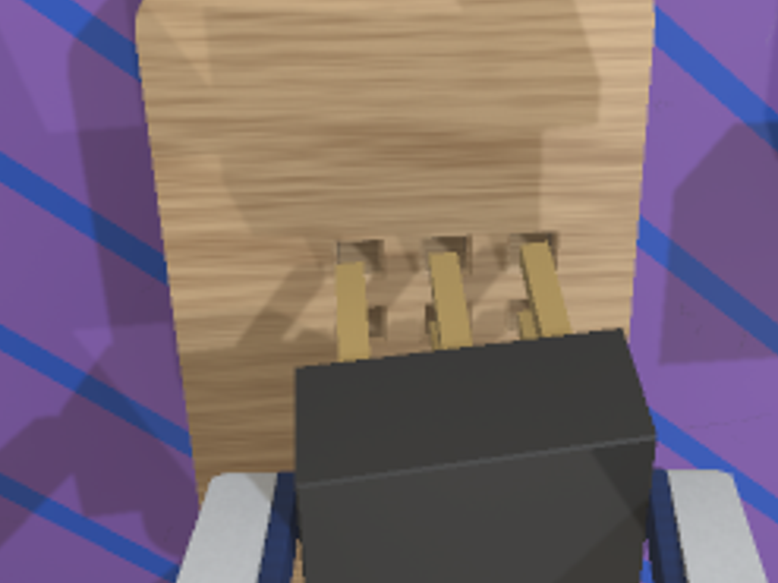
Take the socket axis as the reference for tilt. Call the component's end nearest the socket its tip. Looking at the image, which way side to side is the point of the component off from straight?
Left
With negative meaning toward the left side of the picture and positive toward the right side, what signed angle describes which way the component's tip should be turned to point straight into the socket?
+5°
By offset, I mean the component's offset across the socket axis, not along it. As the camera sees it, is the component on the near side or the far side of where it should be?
the near side
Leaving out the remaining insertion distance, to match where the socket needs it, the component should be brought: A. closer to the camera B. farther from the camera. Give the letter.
B
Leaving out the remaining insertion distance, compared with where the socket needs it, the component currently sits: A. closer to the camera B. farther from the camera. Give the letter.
A
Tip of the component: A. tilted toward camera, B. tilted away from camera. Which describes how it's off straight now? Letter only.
A
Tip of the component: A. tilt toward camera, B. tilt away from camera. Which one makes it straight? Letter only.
B
